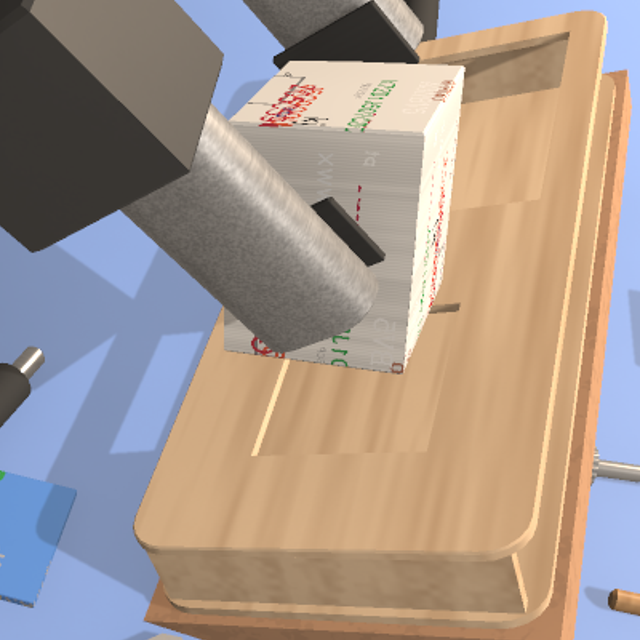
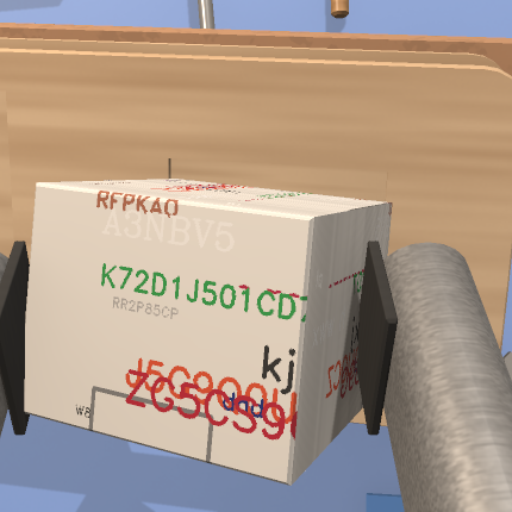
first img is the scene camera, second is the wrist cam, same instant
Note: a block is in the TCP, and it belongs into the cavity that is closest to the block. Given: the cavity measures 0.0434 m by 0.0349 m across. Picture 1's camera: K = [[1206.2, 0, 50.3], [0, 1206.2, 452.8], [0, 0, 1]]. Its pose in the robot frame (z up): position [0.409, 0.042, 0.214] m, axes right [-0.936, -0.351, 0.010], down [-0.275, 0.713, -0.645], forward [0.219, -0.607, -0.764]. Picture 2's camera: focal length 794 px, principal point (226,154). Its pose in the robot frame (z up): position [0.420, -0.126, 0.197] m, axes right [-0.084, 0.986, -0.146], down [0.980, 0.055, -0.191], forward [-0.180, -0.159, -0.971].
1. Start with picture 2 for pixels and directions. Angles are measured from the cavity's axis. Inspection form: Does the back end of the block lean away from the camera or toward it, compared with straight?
The back end leans 10° toward the camera.
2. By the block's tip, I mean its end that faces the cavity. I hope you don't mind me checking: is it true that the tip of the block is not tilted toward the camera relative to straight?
Yes
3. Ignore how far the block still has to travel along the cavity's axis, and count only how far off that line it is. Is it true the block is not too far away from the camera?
Yes
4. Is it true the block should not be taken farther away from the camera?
No
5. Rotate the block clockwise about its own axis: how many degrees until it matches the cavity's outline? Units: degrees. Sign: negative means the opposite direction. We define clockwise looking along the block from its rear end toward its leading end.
0
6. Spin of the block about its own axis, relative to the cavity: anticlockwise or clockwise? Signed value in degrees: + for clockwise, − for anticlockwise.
0
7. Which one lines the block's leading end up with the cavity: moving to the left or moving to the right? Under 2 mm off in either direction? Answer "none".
none
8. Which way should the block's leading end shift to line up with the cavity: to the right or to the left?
left
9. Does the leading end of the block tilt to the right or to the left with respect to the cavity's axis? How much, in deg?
right, 18°
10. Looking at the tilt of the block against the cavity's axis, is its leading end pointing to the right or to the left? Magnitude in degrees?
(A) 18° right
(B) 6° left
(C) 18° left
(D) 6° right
A
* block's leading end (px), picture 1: (337,316)
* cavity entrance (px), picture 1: (357,378)
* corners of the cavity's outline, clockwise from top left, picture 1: (299,317), (460,302), (426,451), (251,456)
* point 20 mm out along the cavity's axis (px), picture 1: (333,302)
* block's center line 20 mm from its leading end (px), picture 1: (342,218)
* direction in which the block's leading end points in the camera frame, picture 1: [0.07, 0.85, 0.52]
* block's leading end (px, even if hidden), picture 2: (271,280)
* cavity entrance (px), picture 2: (273,247)
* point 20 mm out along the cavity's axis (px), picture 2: (260,287)
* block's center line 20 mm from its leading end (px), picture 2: (225,296)
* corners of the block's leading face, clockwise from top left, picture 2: (179,181), (390,204), (373,390), (166,346)
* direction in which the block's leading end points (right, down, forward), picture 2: [0.41, 0.01, 0.91]
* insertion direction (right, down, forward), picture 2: [0.17, -0.24, 0.96]
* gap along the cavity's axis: 17.9 mm
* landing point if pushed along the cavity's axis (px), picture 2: (281,245)
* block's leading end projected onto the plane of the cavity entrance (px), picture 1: (358,383)
